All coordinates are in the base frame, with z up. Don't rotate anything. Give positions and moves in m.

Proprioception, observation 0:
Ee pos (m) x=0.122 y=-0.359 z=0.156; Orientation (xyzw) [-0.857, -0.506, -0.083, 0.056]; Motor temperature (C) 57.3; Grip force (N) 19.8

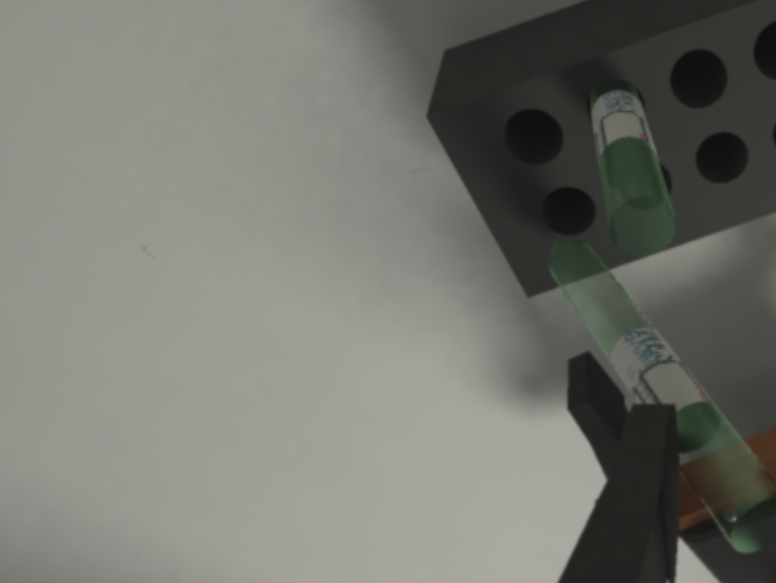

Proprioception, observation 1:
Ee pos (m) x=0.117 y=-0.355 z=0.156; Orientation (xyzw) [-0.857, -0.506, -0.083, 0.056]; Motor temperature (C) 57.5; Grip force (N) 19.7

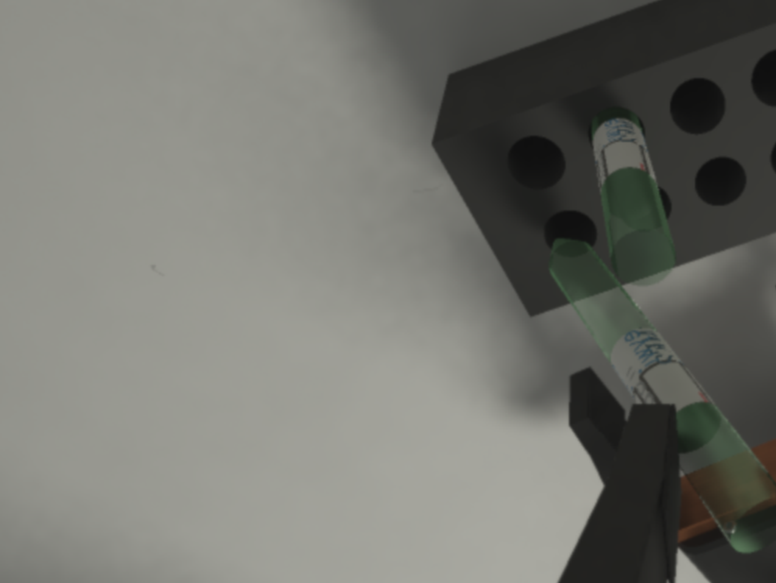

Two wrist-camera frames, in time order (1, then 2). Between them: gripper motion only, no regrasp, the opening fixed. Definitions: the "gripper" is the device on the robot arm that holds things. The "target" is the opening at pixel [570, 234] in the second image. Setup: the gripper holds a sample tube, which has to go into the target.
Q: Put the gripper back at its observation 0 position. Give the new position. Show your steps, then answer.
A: Now at x=0.117 y=-0.355 z=0.156
Move by x=0.005 y=-0.004 z=0.000
x: 0.117 + 0.005 = 0.122
y: -0.355 - 0.004 = -0.359
z: 0.156 + 0.000 = 0.156
So: x=0.122 y=-0.359 z=0.156
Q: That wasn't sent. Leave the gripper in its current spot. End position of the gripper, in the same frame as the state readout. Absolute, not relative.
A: x=0.117 y=-0.355 z=0.156
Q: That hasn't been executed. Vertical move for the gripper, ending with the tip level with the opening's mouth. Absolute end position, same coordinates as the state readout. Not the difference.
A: x=0.117 y=-0.355 z=0.153
